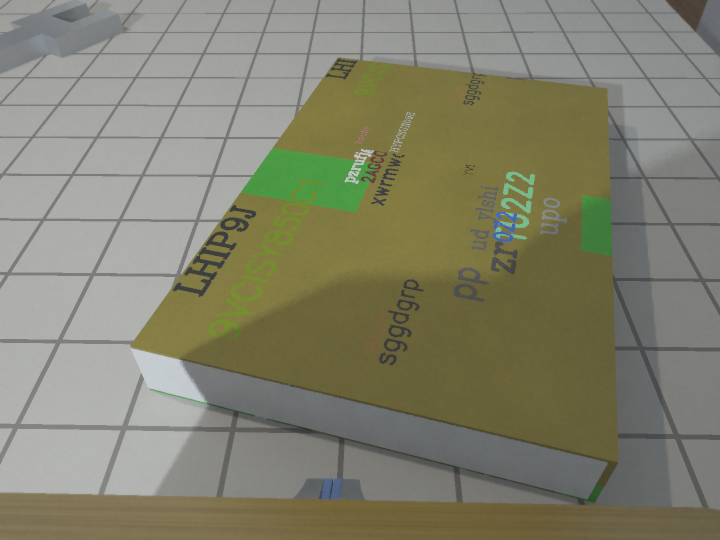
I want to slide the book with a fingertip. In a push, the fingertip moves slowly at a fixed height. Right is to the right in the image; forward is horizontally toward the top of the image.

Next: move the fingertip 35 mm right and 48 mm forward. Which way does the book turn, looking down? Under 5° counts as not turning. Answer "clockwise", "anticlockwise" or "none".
anticlockwise
